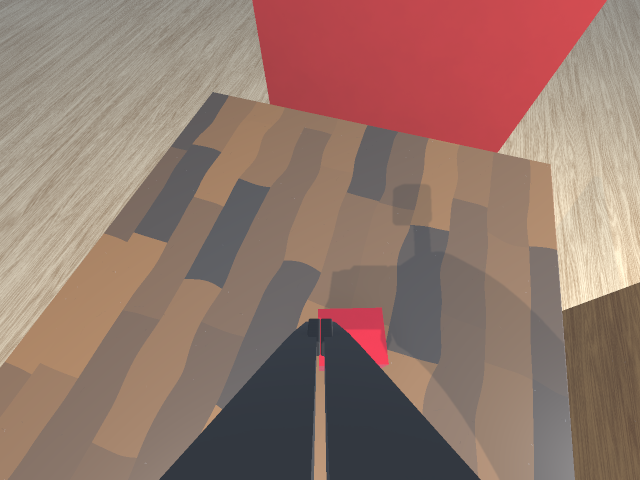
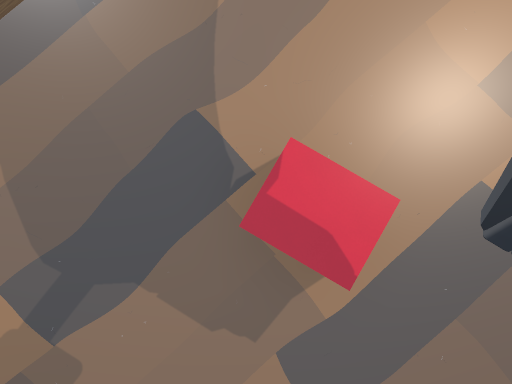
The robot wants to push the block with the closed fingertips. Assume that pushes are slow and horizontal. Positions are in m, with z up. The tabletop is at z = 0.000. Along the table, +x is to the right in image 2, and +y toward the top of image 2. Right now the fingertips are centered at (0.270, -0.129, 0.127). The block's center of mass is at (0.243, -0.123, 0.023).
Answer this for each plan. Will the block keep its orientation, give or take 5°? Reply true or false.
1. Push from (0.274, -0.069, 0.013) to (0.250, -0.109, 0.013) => true
